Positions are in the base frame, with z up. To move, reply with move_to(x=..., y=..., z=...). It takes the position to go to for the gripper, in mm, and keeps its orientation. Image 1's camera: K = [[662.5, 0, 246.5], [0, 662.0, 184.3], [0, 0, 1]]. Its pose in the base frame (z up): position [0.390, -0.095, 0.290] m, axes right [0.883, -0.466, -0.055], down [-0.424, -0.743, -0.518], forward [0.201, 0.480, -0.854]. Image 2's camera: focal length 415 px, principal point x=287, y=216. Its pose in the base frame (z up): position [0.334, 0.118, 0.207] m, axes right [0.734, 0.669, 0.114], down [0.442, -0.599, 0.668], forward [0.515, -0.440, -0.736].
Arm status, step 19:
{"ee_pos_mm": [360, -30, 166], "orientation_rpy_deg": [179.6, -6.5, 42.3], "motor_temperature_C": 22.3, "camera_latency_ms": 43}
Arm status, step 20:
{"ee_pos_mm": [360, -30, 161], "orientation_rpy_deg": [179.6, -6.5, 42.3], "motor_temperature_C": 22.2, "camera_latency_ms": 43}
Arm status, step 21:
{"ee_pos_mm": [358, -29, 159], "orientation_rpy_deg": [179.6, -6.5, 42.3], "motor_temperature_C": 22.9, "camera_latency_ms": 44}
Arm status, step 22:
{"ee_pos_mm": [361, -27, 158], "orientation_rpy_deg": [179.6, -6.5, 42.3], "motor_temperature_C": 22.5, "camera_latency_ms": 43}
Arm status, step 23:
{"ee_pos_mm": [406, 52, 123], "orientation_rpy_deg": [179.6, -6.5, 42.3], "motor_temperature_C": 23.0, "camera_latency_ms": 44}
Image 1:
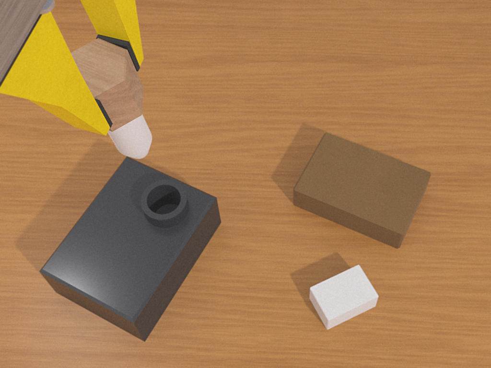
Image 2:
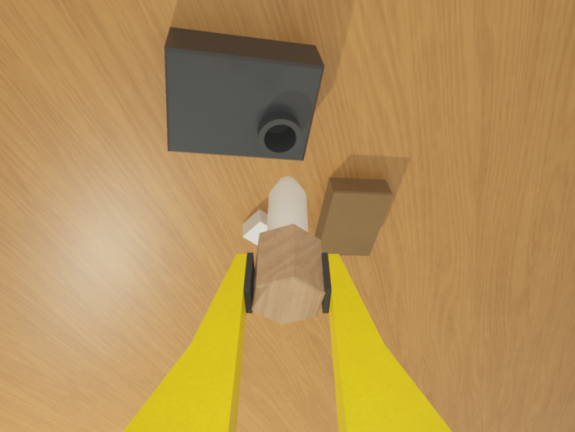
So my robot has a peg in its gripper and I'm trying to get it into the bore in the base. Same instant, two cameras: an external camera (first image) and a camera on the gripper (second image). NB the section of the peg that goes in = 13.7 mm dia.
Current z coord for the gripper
123
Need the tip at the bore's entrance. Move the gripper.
move_to(x=409, y=50, z=86)
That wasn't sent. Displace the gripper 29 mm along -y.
move_to(x=406, y=23, z=123)
